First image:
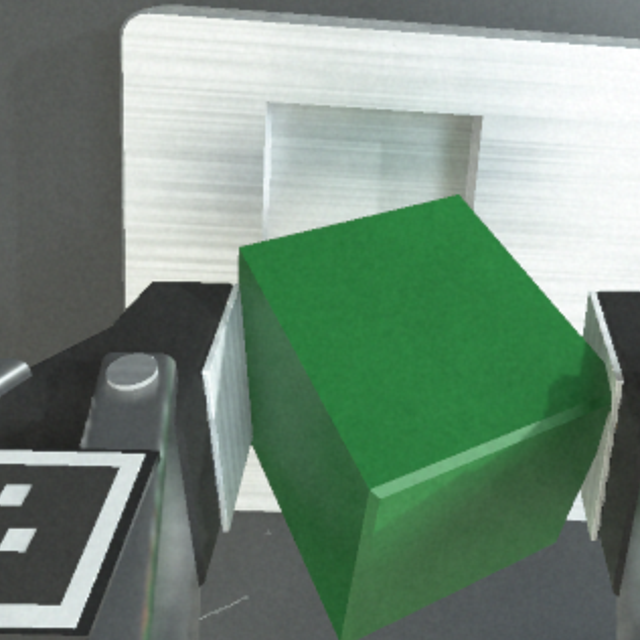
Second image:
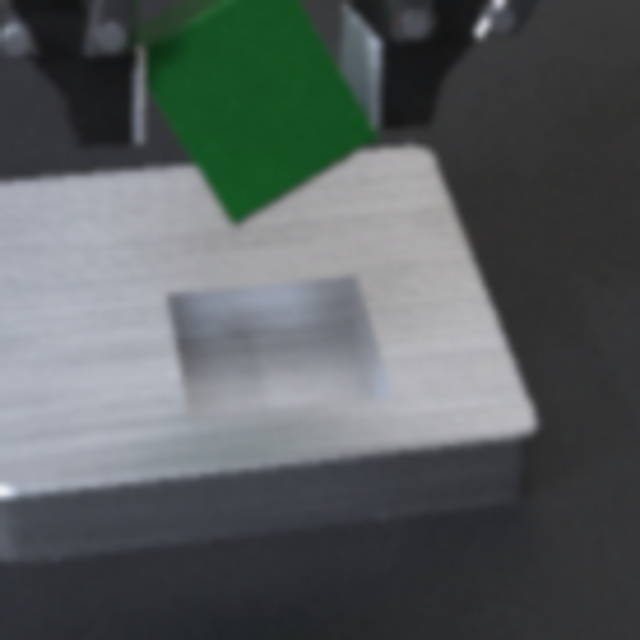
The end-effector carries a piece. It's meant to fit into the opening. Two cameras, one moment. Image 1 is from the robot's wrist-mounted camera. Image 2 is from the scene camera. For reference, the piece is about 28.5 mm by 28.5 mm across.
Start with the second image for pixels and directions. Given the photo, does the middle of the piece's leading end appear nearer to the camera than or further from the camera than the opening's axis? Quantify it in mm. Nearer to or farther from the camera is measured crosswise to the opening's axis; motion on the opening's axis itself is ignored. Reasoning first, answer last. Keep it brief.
The second image: leading end at (298, 168), opening at (276, 344)
The first image: leading end at (342, 300), opening at (368, 212)
Let g be the gap along the axis, d the offset away from the second image's camera, and s the offset to the right in the second image
s ≈ 3.6 mm
In the second image it looks 29.9 mm out along the axis: 0.79 g + 0.62 d = 29.9
In the first image it looks 11.0 mm out along the axis: 0.29 g + 0.92 d - 0.25 s = 11.0
Solving: g = 36.8 mm, d = 1.3 mm
Answer: Further, 1.3 mm
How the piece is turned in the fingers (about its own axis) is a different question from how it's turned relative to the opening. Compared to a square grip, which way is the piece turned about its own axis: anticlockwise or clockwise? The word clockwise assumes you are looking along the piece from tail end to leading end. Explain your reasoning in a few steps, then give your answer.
Across its leading end, its midline runs from (231, 209) to (365, 127)
Square in the fingers, that would run from (232, 211) to (363, 126)
So it's rolled about 8° clockwise
Answer: Clockwise
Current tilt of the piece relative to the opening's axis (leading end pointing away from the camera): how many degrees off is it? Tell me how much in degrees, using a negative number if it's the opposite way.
-19
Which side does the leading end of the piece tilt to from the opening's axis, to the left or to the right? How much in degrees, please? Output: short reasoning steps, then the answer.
Leading end at (298, 168)
30 mm back along its center line: (209, 20)
If it were straight, that would be at (300, 17)
The difference has a component of 91.3 px to the left
At about 5.97 px/mm, that's 91.3 / 5.97 = 15.3 mm
Its tail end leans asin(15.3 / 30) = 31° that way, so its leading end points to the right
Answer: Right, 31 deg
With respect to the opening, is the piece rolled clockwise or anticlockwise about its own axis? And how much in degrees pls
Anticlockwise, 3 deg
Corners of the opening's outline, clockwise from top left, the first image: (266, 101), (483, 115), (462, 314), (259, 304)
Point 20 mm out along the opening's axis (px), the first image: (370, 251)
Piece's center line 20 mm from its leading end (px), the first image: (417, 420)
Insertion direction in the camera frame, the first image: [-0.06, -0.27, 0.96]
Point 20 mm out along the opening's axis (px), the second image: (277, 253)
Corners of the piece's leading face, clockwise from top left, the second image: (225, 193), (355, 114), (376, 141), (237, 226)
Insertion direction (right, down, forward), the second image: [-0.03, 0.88, 0.48]
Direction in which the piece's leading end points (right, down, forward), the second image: [0.50, 0.85, 0.17]
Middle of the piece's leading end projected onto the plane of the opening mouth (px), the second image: (297, 339)
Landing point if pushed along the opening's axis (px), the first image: (346, 215)
